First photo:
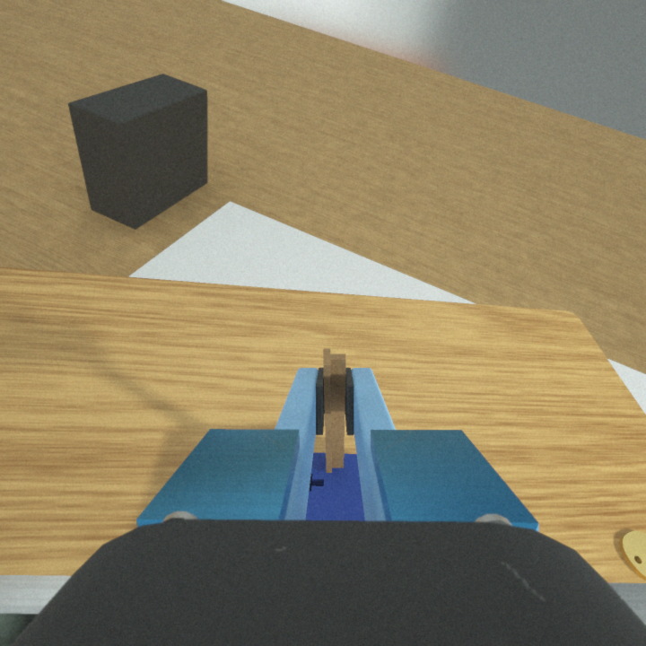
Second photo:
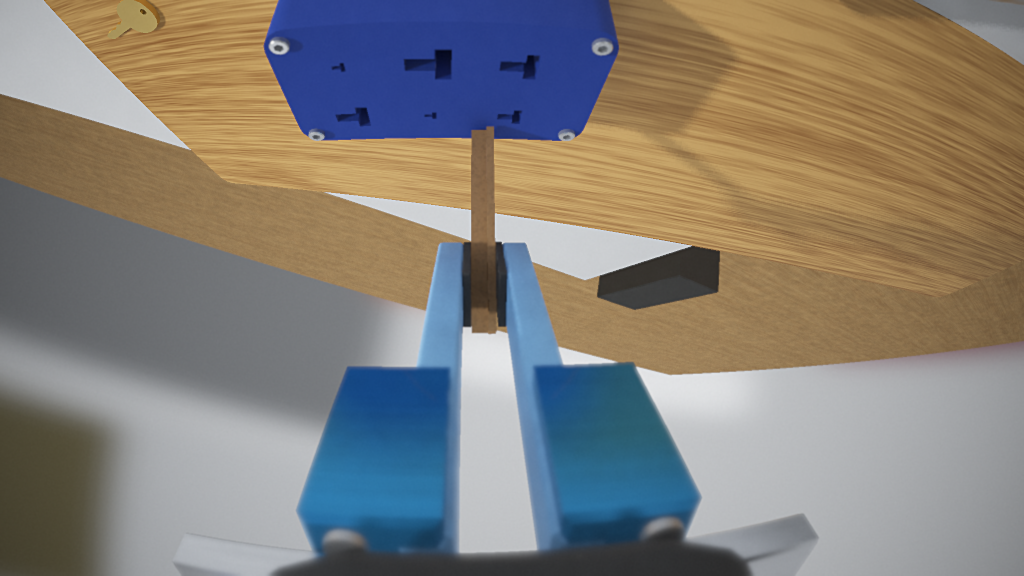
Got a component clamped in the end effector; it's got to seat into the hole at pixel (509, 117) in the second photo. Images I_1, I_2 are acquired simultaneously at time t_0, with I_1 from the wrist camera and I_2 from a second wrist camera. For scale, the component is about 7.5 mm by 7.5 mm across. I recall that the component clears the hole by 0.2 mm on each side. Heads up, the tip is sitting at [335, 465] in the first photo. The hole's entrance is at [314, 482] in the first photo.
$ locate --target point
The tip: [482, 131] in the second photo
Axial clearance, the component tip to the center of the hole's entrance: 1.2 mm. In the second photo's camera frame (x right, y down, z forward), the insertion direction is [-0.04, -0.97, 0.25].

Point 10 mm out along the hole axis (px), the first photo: [313, 471]
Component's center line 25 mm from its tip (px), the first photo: [334, 432]
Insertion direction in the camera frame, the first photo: [0.03, 0.71, 0.70]
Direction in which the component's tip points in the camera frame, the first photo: [0.02, 0.75, 0.66]
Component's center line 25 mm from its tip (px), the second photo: [482, 198]
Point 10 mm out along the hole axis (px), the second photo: [510, 142]
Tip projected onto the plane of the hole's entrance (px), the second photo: [482, 128]
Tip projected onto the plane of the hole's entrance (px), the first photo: [335, 466]

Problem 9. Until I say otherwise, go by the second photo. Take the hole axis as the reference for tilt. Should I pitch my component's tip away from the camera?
Yes.

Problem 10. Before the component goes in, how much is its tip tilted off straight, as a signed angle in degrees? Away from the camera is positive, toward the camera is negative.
-3°

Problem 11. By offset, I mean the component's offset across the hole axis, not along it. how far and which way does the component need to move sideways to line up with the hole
9.2 mm right

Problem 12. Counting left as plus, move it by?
-9.2 mm

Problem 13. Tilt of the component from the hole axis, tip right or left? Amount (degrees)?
1° right

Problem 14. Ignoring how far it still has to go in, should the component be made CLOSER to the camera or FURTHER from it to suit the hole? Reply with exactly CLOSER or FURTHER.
CLOSER

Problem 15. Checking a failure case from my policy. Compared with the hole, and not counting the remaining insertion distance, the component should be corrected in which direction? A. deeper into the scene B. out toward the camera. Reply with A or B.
B

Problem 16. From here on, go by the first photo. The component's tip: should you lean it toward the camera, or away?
away

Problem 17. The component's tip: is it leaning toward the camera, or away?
toward
